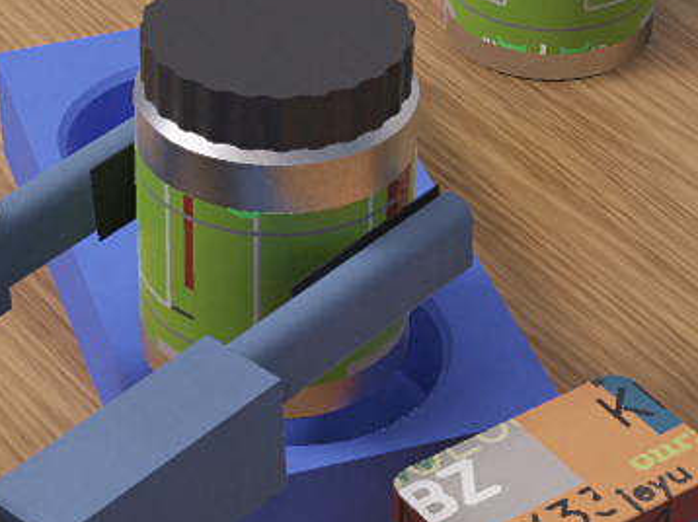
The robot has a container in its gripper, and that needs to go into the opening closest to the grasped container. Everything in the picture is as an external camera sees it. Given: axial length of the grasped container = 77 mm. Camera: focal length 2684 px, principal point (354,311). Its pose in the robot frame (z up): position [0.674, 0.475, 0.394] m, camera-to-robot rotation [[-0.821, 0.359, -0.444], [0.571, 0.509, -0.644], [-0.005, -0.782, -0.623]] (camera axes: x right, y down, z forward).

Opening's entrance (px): (300,344)
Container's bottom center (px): (274,342)
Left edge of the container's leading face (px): (150,342)
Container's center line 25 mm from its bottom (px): (275,245)
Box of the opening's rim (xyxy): [158, 258, 443, 439]
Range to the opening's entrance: 57.4 cm
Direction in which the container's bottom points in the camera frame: [-0.03, 0.80, 0.60]
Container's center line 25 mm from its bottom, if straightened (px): (271,248)
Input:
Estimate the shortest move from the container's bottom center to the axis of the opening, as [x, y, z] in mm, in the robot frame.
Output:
[-7.8, -1.8, 0.0]
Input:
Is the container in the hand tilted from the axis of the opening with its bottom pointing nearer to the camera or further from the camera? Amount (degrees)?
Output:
2 degrees nearer
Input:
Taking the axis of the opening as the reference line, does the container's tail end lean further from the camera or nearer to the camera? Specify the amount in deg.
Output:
2 degrees further
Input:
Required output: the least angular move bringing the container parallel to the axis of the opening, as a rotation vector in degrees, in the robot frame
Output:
[-1, 3, 0]
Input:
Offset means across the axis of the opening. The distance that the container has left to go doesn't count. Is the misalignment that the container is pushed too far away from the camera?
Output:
No
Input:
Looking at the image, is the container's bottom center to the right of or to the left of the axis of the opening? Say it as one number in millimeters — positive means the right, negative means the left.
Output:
-5.6
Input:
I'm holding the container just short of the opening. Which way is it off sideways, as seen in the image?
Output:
Left.
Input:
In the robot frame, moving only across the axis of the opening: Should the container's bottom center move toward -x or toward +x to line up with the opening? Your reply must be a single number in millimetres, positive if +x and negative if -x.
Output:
-7.8
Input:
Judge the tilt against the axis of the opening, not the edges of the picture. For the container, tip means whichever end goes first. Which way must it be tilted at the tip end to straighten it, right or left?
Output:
right
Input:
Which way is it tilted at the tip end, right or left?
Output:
left
